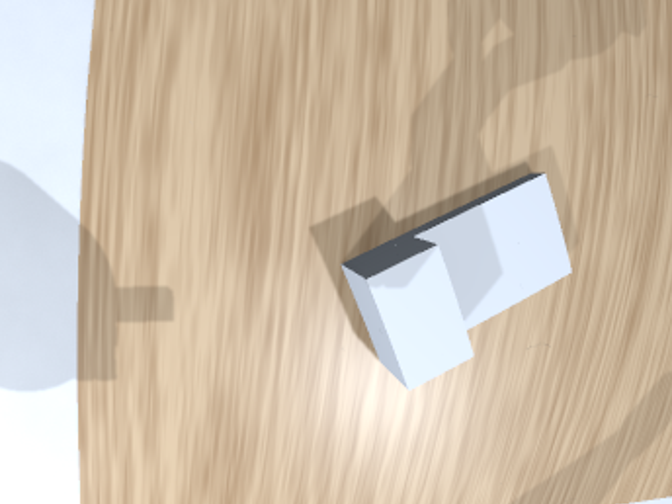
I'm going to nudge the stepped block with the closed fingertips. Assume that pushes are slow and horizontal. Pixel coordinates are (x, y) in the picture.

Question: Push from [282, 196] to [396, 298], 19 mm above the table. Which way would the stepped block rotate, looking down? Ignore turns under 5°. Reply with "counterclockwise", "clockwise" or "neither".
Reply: counterclockwise
